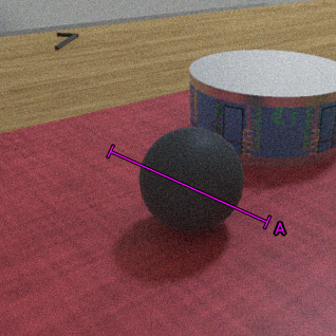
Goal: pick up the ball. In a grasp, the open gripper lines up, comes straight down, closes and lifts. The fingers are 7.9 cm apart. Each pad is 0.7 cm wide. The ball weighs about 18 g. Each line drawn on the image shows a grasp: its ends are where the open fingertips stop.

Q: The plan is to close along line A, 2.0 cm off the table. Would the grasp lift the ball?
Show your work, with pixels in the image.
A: Open fingertips: (110, 151) and (267, 222)
Way in: clear.
The fingers overlap it by 1.9 cm from their tips.
Width at the pads: 3.7 cm
Once gripped, the pads press on it about 10° from head-on.
Weight: about 18 g
Center of mass: (192, 179), 0.5 cm horizontally from the middle of where it's gripped
The pads can hold that.
Answer: Yes.
